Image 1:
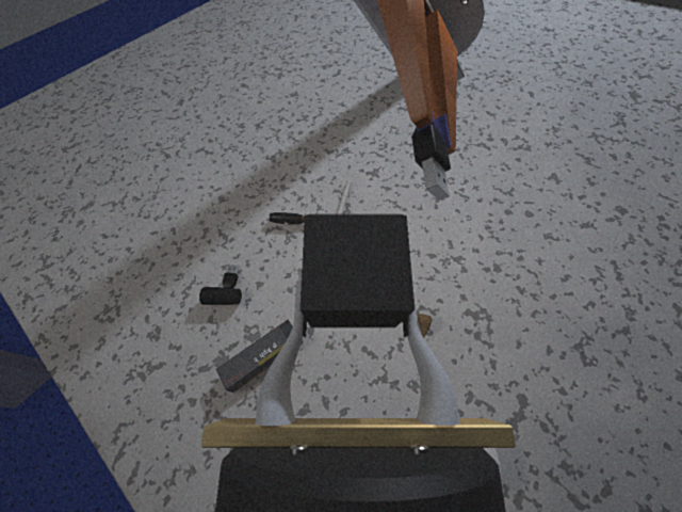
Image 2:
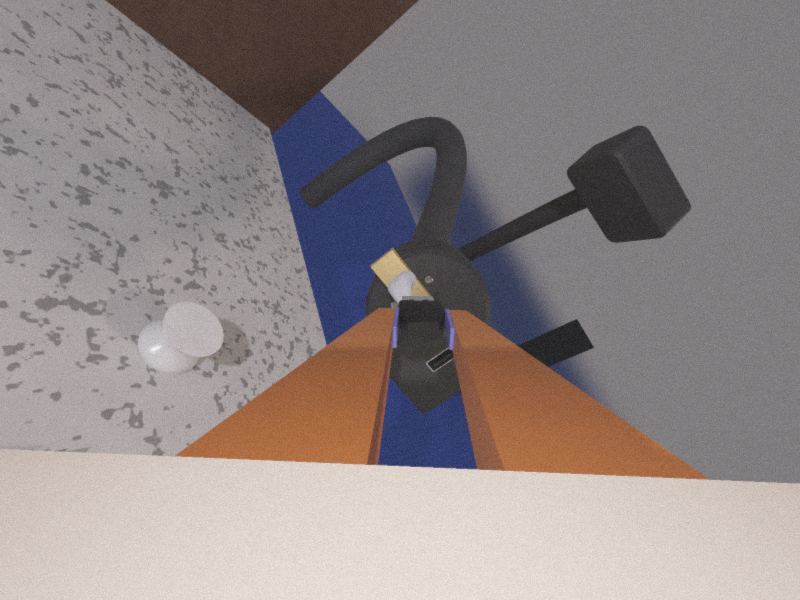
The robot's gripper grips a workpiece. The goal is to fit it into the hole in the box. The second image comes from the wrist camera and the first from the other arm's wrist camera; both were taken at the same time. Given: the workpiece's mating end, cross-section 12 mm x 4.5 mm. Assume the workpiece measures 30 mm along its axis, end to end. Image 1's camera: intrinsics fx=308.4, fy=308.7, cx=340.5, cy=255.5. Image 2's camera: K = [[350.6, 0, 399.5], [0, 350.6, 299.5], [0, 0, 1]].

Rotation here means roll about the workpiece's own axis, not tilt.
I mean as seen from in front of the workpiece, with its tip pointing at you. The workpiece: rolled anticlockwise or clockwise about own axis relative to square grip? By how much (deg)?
0°
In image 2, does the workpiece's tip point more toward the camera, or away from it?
away
